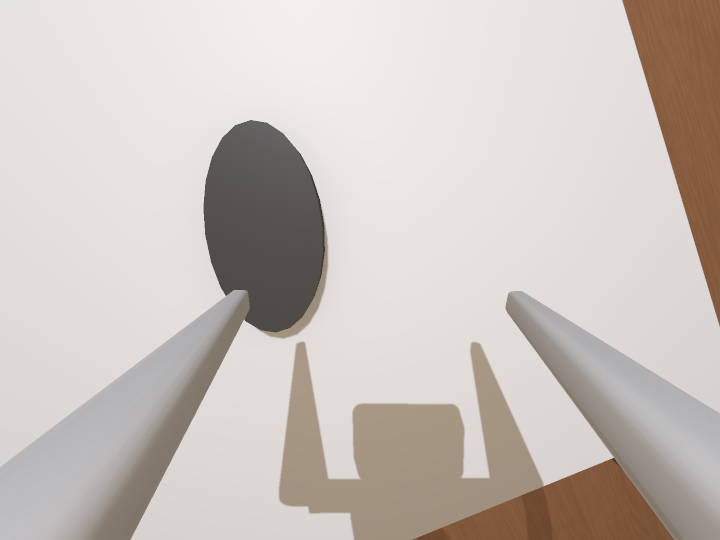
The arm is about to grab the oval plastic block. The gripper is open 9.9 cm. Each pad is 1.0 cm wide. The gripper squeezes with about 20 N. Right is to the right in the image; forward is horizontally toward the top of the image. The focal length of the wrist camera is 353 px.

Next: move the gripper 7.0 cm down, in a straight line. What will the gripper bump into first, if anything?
The oval plastic block

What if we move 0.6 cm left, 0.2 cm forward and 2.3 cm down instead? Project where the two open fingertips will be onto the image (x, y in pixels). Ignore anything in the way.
(249, 283) and (471, 284)

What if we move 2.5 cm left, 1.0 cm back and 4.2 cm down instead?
(223, 300) and (420, 300)

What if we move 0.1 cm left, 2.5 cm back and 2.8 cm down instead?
(266, 337) and (475, 337)

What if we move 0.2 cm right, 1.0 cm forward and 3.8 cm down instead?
(275, 261) and (478, 263)

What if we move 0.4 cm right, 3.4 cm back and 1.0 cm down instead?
(269, 372) and (501, 371)

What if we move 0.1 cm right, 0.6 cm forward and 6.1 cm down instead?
(282, 262) and (461, 264)

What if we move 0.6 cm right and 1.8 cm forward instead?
(264, 253) and (526, 255)

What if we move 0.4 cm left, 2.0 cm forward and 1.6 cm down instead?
(249, 243) and (485, 245)
